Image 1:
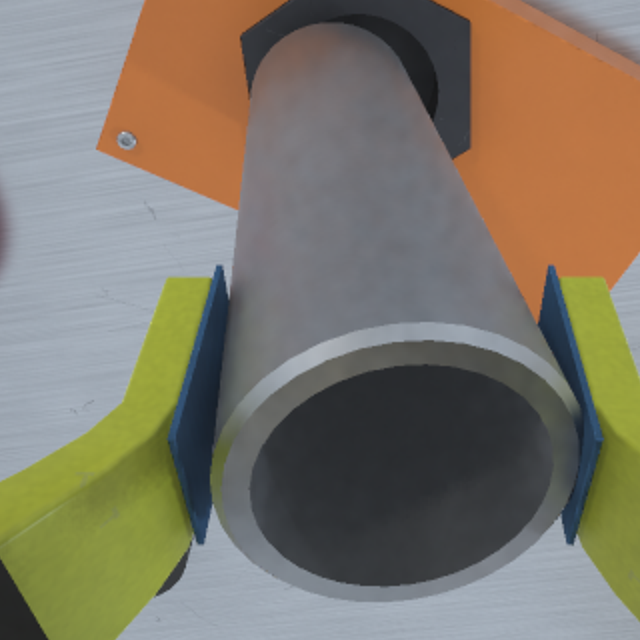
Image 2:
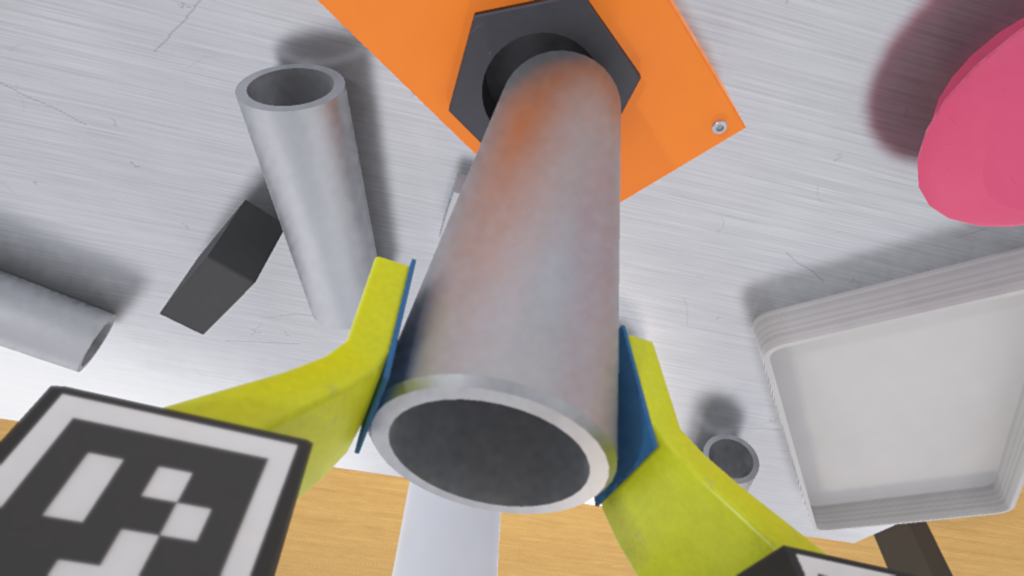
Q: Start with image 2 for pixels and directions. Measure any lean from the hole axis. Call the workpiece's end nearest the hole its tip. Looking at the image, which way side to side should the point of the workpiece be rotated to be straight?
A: Left
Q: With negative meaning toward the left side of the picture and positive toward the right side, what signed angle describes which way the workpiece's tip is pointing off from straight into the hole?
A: +6°
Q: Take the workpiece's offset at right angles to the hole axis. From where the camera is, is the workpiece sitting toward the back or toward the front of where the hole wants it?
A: back
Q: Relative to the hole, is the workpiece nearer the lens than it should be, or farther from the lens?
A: Farther
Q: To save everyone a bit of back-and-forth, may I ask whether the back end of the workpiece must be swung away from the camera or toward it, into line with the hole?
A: Away
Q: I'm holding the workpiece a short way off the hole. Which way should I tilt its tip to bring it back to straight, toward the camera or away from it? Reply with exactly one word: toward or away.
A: toward
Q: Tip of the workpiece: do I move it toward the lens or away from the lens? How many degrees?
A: Toward the lens, 3°
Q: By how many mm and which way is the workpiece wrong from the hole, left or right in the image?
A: 5 mm right
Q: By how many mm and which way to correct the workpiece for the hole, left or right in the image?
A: 5 mm left
